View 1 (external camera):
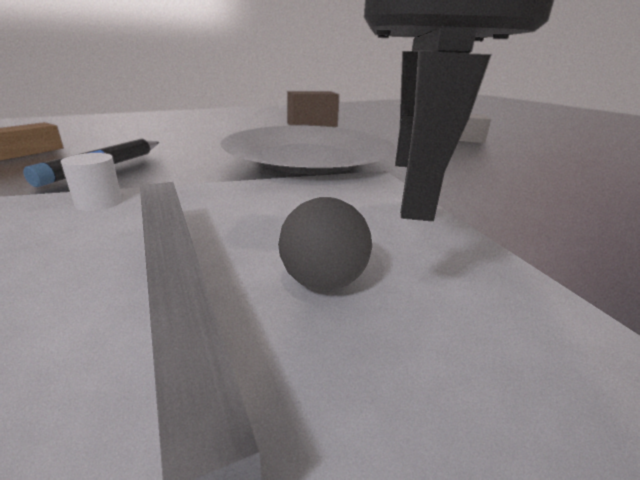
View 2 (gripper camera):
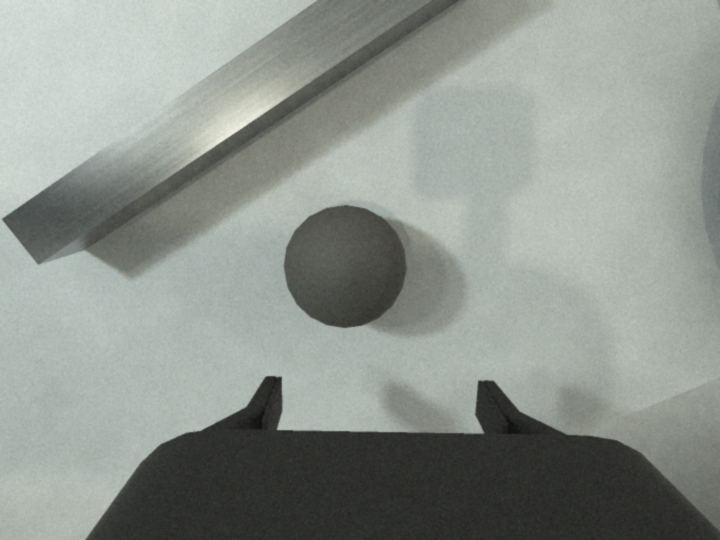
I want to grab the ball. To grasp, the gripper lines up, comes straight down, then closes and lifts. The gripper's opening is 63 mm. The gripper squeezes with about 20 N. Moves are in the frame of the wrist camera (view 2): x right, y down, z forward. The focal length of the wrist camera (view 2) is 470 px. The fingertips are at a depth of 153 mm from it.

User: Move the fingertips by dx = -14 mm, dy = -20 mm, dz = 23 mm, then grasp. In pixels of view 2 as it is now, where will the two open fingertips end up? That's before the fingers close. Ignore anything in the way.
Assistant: [254, 323] and [423, 327]

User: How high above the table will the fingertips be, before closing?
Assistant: 23 mm

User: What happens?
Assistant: It slips out as the fingers close.
